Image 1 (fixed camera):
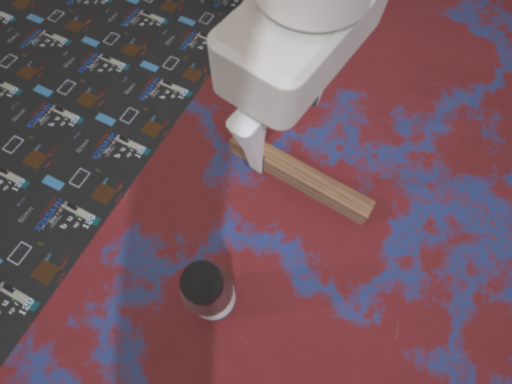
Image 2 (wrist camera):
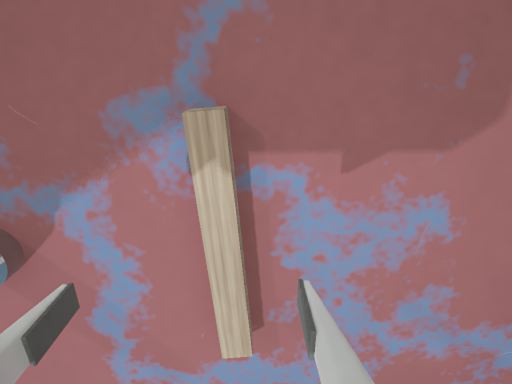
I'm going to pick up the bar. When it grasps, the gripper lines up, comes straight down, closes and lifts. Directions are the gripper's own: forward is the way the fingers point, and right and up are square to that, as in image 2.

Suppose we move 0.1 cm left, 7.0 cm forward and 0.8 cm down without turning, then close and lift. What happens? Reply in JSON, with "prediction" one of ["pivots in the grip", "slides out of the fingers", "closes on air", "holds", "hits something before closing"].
{"prediction": "holds"}
